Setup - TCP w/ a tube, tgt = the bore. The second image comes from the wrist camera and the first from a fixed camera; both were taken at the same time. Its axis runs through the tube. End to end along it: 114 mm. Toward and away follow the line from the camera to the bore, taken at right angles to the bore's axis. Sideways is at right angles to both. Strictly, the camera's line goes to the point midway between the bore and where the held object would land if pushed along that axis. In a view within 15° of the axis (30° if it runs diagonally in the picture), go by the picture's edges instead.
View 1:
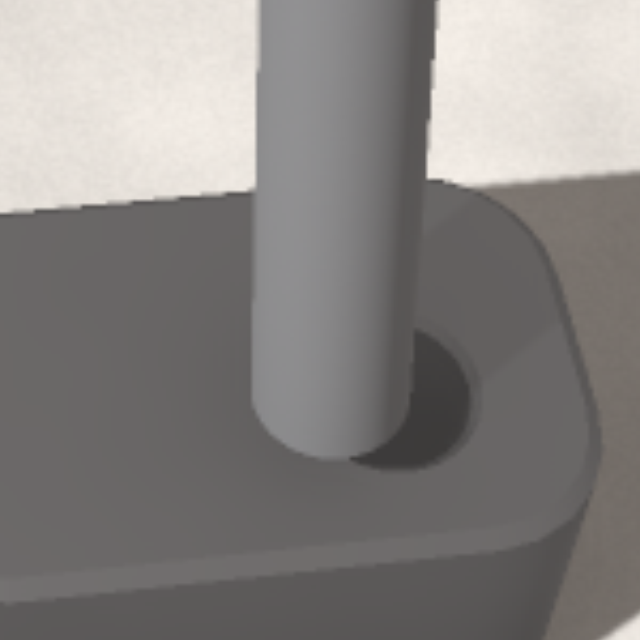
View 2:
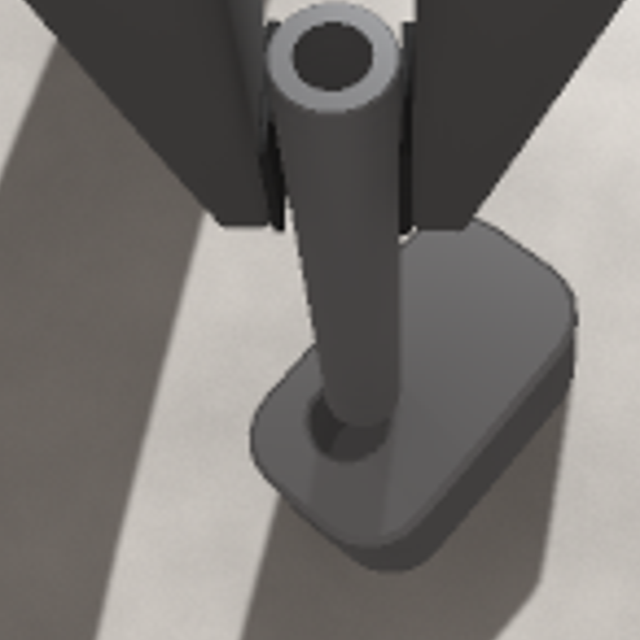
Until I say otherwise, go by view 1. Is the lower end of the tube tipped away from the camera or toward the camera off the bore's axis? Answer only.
Toward
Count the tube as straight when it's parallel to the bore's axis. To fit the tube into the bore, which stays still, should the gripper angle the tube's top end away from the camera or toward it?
Angle the top end 2 degrees toward the camera.
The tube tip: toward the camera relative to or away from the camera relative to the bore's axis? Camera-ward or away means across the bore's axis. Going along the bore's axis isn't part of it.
Toward
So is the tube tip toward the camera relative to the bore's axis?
Yes
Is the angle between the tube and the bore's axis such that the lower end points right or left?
Right
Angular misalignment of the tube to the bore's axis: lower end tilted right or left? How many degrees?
Right, 6°
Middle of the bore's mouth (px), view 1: (389, 387)
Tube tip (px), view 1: (330, 390)
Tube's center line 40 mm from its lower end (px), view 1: (344, 78)
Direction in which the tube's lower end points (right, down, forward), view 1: [0.03, 0.76, 0.65]
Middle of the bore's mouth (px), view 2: (347, 420)
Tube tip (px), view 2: (362, 391)
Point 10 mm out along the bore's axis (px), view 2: (339, 405)
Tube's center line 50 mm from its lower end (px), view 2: (353, 290)
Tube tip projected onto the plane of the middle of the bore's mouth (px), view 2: (363, 394)
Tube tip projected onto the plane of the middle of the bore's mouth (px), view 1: (327, 403)
